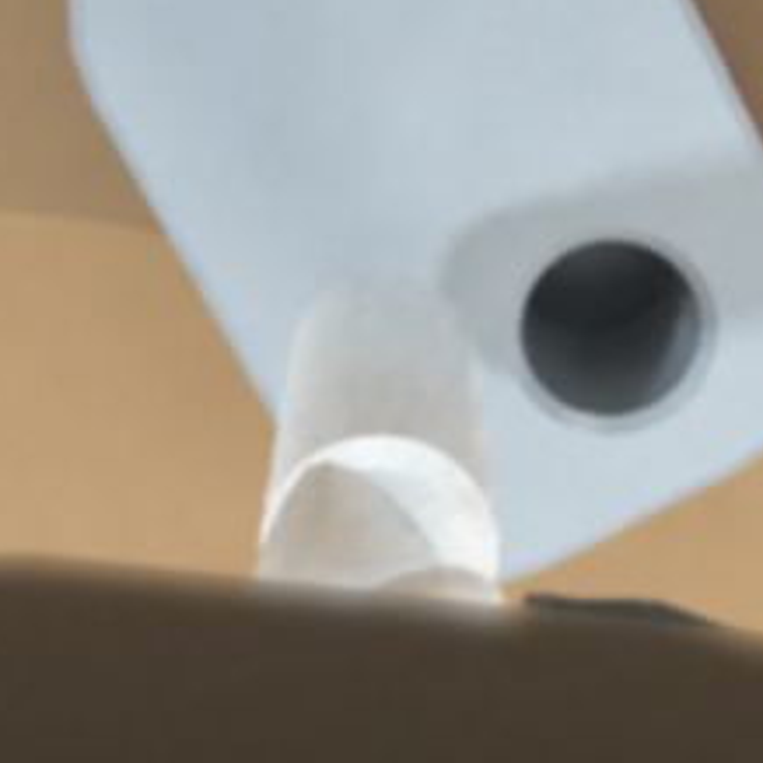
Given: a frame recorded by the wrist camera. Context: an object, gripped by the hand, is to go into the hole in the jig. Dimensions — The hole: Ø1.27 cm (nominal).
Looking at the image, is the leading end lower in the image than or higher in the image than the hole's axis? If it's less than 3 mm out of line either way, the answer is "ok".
ok
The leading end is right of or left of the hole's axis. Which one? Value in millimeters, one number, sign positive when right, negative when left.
-16
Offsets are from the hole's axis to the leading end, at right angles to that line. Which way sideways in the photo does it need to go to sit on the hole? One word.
right
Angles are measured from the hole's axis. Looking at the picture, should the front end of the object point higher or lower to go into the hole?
higher
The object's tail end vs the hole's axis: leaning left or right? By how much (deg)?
1° right
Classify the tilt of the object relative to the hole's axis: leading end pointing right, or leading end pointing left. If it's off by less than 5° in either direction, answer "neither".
neither
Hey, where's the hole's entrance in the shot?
[611, 332]
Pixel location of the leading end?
[382, 358]
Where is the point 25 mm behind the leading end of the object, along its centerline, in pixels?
[380, 451]
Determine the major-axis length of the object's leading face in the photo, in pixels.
146
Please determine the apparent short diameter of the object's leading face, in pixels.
142
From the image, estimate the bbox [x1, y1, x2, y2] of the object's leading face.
[310, 287, 455, 429]
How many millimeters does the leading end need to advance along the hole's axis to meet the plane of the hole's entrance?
Can't tell exactly from nearly end-on: about 0 to 13 mm. A look from the side would settle it.
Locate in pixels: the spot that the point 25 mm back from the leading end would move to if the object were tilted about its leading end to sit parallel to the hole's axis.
[373, 465]
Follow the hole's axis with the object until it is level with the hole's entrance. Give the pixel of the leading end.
[386, 321]
